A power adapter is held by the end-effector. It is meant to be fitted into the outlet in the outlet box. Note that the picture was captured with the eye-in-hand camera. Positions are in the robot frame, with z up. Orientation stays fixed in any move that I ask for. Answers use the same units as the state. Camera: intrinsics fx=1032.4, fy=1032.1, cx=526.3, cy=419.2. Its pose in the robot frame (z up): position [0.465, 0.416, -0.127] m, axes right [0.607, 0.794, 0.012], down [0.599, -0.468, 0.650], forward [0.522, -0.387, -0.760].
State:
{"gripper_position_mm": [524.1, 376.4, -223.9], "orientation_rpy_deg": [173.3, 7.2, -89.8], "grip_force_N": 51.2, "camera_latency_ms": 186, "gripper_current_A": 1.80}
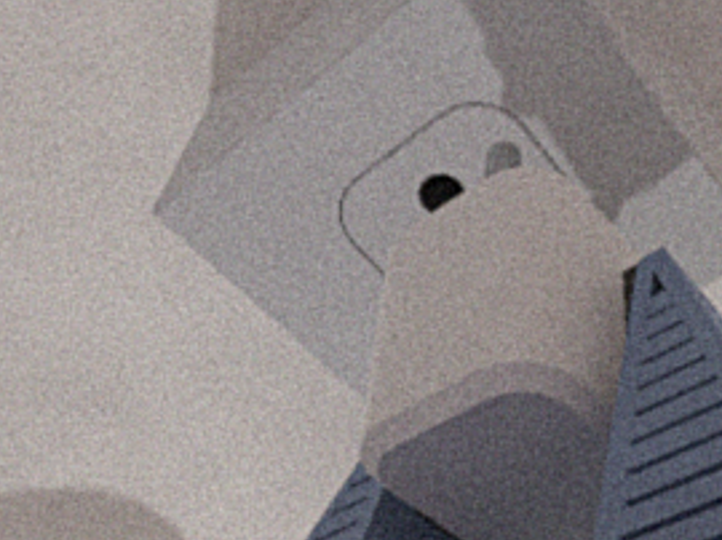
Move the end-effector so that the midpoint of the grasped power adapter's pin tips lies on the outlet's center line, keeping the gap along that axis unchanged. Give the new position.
[525.4, 364.6, -223.9]
